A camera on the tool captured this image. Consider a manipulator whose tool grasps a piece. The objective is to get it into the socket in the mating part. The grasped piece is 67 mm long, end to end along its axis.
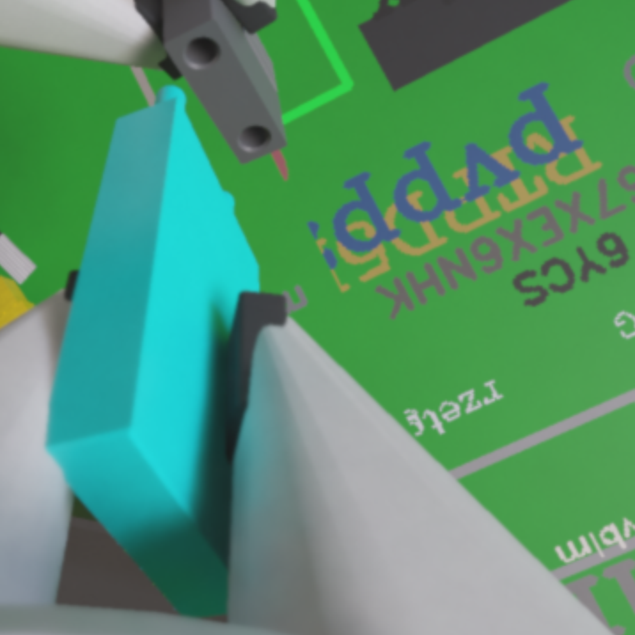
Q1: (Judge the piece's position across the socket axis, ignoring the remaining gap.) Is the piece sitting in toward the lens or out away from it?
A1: out

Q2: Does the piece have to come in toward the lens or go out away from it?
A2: in

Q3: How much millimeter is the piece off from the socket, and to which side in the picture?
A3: 5.9 mm to the left

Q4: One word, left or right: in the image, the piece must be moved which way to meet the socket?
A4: right

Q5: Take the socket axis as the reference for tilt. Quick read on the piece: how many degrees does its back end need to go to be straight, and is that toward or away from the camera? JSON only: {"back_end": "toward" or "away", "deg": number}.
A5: {"back_end": "away", "deg": 10}

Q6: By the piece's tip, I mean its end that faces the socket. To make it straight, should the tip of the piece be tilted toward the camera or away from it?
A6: The tip should be tilted 10° toward the camera.

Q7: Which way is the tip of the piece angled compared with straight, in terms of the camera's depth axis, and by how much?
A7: Away from the camera, 10°

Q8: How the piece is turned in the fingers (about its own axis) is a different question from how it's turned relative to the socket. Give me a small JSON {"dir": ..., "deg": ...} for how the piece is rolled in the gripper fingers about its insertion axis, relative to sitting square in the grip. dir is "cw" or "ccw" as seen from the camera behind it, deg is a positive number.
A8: {"dir": "ccw", "deg": 30}

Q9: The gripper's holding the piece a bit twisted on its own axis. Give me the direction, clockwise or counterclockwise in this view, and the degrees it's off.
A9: Counterclockwise, 30°

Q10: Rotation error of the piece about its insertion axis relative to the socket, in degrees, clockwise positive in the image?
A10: +5

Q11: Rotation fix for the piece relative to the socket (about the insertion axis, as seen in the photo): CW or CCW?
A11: CCW

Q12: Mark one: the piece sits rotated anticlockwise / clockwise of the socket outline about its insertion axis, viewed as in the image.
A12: clockwise

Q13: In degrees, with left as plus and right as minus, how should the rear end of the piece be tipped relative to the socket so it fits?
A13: -5°

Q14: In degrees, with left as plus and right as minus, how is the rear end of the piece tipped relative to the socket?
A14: +5°

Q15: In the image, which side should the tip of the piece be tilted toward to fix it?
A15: Left
